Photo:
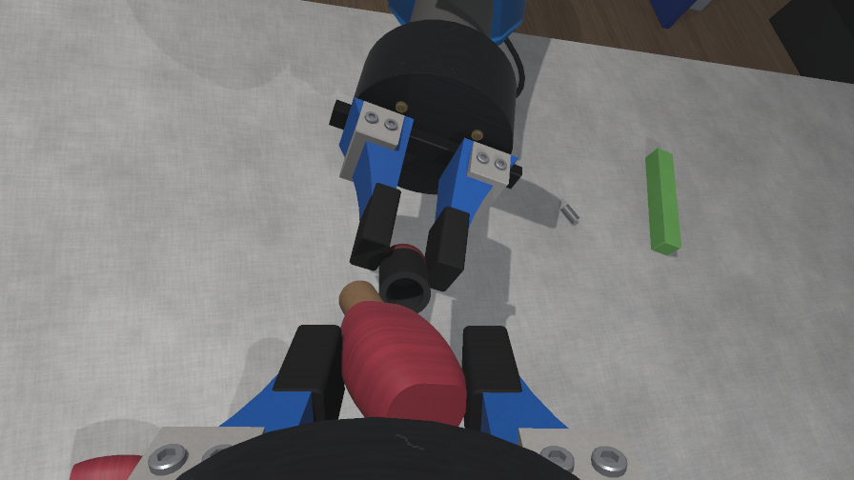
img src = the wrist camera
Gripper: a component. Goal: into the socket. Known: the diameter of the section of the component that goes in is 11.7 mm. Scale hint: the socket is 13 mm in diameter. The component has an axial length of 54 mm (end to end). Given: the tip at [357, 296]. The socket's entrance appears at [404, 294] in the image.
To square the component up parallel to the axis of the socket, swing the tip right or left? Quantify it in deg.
right, 18.5°
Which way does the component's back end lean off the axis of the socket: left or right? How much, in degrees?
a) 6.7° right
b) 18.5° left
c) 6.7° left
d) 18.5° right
d
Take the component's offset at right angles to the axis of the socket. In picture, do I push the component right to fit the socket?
Yes
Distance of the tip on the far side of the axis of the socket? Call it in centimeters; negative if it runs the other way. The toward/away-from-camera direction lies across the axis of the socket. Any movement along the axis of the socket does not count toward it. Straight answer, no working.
-1.06
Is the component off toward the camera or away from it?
toward
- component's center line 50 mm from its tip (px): [419, 401]
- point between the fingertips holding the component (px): [402, 359]
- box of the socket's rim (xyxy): [386, 278, 423, 310]
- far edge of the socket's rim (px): [404, 310]
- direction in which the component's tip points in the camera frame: [-0.39, -0.38, 0.84]
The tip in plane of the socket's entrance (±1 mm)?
no
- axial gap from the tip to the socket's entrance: 1.88 cm
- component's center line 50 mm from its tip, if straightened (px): [348, 414]
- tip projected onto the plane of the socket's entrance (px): [359, 267]
